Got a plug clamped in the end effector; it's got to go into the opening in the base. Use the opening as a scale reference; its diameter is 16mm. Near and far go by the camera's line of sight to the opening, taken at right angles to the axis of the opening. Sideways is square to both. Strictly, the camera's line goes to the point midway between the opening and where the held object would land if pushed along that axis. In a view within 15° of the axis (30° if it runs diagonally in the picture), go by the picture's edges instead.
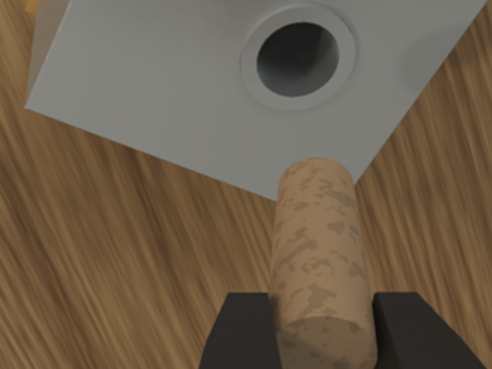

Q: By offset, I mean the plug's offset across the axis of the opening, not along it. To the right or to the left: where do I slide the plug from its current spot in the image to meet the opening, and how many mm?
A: To the right, 3.0 mm
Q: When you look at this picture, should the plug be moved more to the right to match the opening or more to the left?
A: right
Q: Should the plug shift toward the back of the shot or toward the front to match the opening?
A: Toward the front
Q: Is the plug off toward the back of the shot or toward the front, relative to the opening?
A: Toward the back
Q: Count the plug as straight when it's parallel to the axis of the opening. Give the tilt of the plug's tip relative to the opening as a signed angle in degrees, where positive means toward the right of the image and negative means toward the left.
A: +7°
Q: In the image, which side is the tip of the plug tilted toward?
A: Right
